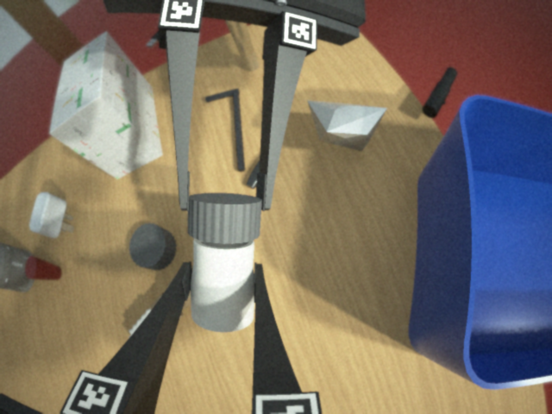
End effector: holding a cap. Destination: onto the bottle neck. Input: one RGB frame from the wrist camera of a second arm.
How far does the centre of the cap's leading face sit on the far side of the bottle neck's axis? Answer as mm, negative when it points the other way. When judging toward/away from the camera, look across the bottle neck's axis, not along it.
0.1
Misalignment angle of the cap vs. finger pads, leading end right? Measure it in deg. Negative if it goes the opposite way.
0
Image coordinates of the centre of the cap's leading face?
[223, 232]
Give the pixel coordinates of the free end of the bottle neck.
[223, 239]
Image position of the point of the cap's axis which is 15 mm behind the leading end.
[224, 200]
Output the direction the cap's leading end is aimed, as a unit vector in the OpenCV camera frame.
[-0.06, 0.98, 0.17]
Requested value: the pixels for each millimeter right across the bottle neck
2.2
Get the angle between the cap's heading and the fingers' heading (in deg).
0 degrees
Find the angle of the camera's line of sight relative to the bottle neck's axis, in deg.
73 degrees
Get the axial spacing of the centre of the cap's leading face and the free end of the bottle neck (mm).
3.4 mm
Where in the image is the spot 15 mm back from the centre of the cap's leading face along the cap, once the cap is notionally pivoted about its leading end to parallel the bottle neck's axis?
[224, 200]
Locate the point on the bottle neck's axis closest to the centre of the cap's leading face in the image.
[224, 232]
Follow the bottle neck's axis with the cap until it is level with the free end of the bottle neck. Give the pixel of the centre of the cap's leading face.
[223, 239]
